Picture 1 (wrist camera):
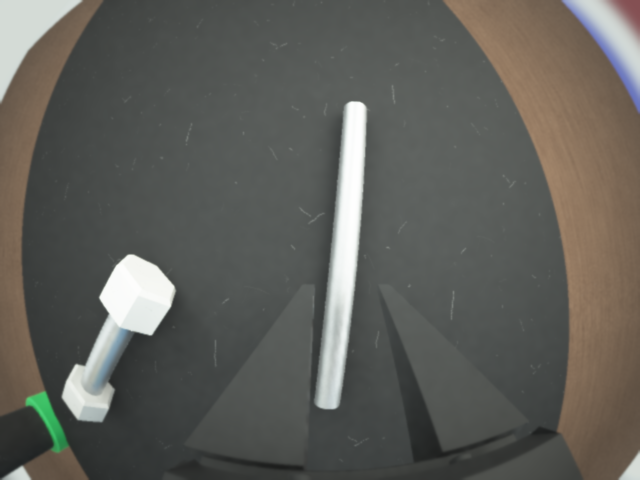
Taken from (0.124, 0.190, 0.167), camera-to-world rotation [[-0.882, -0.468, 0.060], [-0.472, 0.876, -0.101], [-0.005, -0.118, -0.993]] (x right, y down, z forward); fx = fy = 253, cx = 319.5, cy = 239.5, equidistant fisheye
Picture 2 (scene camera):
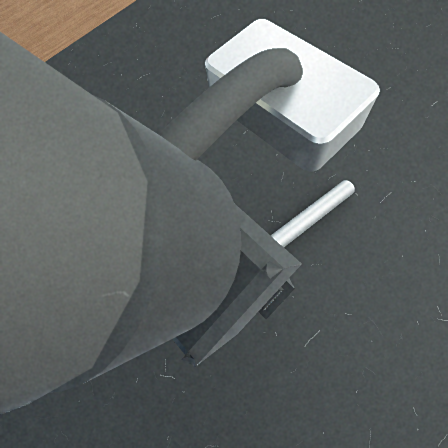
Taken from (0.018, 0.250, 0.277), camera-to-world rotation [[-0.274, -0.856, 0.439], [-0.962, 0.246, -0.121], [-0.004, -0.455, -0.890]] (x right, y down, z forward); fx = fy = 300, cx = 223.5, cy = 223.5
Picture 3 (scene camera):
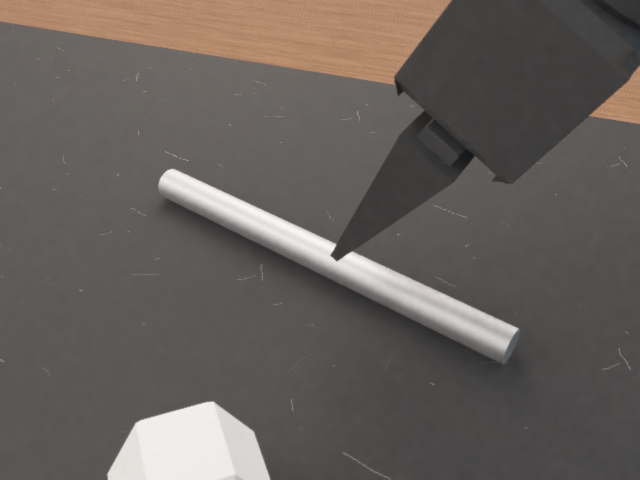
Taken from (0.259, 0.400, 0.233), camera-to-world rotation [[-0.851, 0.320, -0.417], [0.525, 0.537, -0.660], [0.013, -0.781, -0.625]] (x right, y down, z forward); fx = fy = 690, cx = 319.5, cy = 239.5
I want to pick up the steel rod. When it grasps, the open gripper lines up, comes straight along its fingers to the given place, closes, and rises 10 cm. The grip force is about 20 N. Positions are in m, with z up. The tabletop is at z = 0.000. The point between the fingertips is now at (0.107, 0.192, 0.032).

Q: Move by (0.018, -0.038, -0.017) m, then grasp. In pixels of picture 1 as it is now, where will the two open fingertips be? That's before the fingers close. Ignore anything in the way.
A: (318, 216) and (373, 217)

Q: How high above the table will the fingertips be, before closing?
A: 0.015 m

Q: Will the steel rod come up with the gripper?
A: No

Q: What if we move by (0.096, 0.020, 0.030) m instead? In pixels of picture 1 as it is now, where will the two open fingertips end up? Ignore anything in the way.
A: (133, 229) and (185, 229)
